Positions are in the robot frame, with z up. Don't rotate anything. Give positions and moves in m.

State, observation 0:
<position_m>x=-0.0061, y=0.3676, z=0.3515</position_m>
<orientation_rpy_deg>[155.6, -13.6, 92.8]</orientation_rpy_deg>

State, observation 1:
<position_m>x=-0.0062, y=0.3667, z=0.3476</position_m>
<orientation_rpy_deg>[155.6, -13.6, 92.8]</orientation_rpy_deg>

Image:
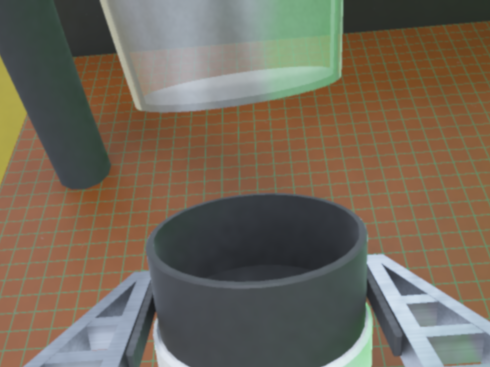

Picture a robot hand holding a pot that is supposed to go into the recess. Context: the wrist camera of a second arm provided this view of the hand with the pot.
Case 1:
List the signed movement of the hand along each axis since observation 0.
x=-0.0001, y=-0.0009, z=-0.0039

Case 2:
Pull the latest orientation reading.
[155.6, -13.6, 92.8]
